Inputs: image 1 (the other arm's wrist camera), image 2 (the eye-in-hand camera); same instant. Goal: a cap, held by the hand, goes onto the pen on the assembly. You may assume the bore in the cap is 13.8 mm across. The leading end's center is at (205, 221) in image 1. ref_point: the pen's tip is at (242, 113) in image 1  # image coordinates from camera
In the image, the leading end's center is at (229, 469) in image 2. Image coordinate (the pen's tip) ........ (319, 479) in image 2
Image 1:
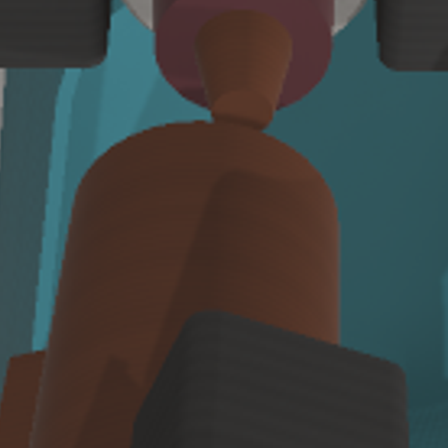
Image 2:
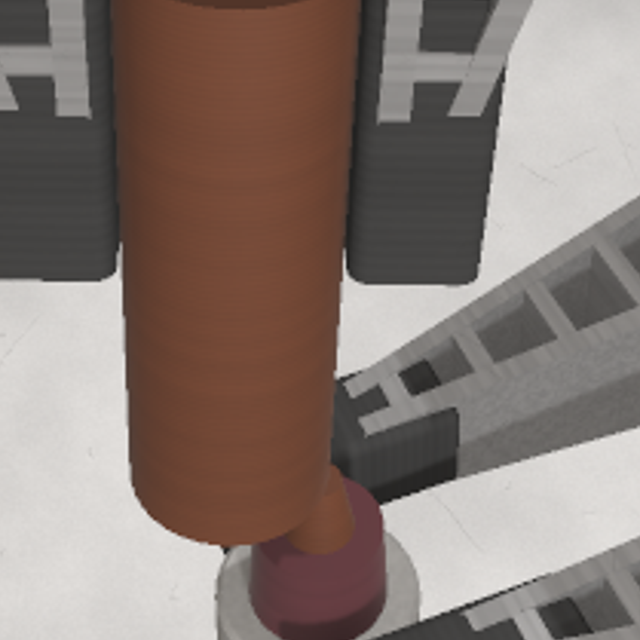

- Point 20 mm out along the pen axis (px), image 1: (239, 354)
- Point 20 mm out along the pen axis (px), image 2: (322, 323)
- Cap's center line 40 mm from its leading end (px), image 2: (234, 102)
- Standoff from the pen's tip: 2.1 mm
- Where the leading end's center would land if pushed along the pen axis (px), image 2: (230, 484)
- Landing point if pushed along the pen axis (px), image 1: (206, 199)

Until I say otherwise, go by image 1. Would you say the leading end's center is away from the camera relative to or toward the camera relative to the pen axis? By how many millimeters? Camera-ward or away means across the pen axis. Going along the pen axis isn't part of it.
Away, 7.7 mm

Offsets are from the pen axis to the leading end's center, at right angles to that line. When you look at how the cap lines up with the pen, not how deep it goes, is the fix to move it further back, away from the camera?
No

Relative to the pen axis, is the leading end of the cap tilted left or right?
Right

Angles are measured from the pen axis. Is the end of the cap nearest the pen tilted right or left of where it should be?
right
